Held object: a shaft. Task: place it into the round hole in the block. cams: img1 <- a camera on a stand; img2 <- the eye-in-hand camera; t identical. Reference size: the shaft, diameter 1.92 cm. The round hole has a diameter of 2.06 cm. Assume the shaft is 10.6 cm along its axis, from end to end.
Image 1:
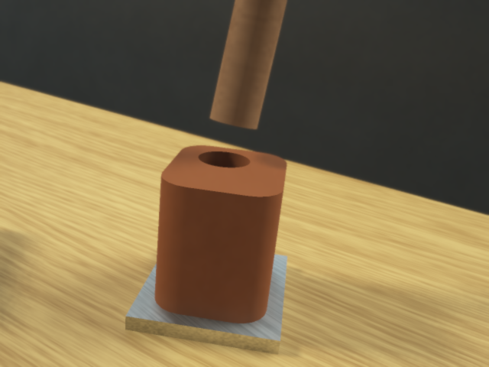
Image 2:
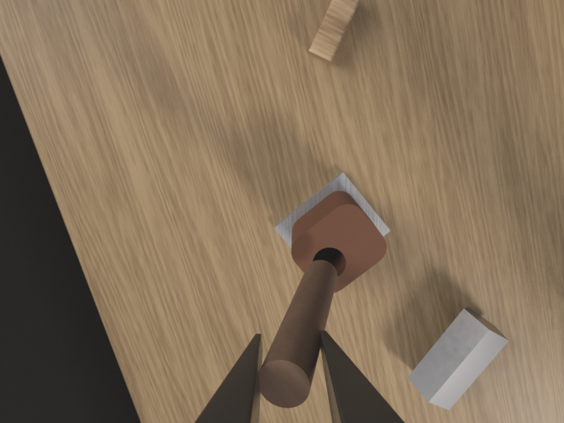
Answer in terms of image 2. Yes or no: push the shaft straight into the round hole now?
No. Tilt the shaft's back end 11° right, pivoting on its leading end. Move the shaft 6 mm right and 2 mm towards the camera. Then push it straight in.
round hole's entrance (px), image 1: (224, 159)
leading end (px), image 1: (233, 123)
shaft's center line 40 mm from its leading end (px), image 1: (256, 21)
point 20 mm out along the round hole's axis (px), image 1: (229, 109)
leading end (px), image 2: (321, 275)
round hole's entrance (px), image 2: (329, 263)
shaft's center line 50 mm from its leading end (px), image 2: (307, 313)
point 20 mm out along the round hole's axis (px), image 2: (331, 274)
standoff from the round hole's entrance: 13 mm
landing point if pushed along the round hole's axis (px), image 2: (319, 267)
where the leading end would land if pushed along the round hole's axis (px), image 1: (230, 155)
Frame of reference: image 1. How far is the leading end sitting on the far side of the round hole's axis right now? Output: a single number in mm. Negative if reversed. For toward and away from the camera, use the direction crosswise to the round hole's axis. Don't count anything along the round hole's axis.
6
